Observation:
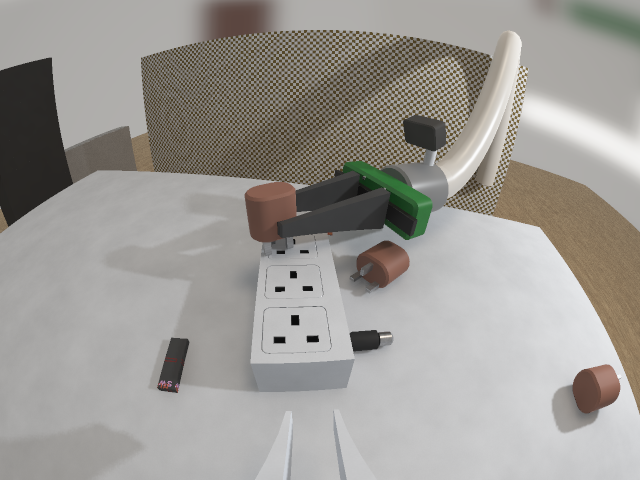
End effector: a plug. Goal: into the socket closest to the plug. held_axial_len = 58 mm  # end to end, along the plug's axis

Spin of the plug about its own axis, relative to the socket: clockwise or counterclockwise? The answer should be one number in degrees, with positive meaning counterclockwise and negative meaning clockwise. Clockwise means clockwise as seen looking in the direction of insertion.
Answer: 24

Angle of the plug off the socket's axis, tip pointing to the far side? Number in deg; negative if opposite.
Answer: -1

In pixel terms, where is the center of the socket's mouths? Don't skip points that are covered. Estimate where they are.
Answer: x=292, y=246

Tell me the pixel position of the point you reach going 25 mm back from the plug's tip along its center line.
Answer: x=272, y=223

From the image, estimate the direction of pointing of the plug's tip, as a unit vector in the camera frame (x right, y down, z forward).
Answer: [0.00, 0.84, 0.54]

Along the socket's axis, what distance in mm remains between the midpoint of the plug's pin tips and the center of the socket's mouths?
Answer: 1 mm

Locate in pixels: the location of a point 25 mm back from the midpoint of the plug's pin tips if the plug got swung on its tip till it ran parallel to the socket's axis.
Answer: x=273, y=223

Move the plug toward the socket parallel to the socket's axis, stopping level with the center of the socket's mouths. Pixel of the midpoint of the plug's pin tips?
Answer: x=275, y=246

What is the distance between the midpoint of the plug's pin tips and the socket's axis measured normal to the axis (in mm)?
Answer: 17 mm
